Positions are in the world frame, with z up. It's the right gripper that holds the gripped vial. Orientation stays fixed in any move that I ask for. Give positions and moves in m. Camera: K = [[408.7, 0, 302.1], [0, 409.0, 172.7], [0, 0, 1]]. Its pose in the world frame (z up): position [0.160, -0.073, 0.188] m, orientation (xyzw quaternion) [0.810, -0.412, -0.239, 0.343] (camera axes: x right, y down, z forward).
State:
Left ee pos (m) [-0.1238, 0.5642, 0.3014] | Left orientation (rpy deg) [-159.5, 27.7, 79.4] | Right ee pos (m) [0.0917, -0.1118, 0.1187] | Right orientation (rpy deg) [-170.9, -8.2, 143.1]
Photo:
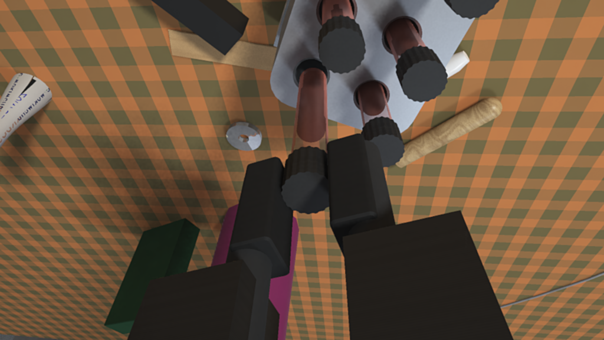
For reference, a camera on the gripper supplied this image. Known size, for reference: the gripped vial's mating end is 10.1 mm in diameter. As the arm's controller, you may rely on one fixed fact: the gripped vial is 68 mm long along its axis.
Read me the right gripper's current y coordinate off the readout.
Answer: -0.1118

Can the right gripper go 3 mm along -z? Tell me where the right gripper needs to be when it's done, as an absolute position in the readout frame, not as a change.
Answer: [0.0917, -0.1118, 0.1157]

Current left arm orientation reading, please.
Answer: [-159.5, 27.7, 79.4]
